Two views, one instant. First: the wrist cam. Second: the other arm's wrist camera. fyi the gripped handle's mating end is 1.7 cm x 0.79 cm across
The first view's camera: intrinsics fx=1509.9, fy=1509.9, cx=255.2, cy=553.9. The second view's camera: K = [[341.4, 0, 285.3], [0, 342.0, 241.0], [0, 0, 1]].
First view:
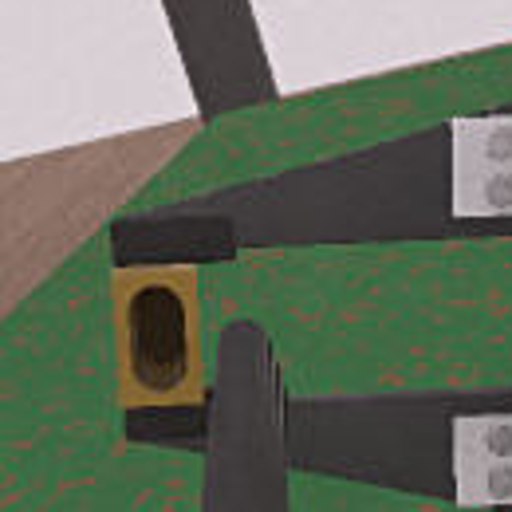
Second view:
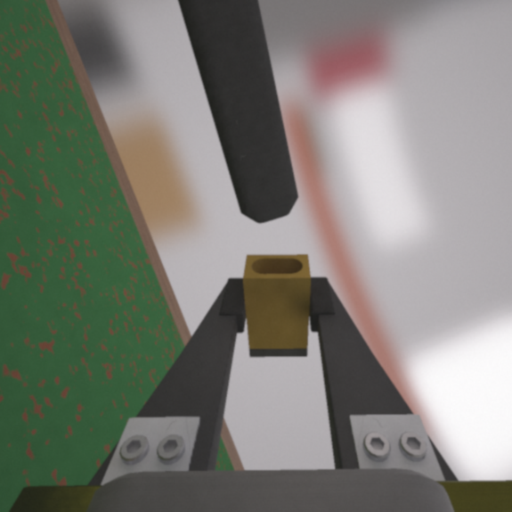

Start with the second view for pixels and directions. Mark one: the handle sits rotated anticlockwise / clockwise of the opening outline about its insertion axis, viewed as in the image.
anticlockwise
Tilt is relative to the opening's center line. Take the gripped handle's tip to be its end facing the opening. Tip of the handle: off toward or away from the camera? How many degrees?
Toward, 4°
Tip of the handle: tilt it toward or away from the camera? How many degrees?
Away, 4°
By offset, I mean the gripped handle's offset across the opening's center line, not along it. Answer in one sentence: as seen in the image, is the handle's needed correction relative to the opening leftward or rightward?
Its needed correction is rightward.
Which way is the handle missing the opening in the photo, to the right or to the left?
It's missing it to the left.
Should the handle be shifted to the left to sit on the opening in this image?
No
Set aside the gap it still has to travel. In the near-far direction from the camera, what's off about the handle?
It's too near the camera.
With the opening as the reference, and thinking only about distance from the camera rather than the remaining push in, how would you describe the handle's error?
Closer to the camera than the target
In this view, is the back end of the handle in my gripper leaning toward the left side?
Yes
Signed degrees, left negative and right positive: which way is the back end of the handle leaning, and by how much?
-12°
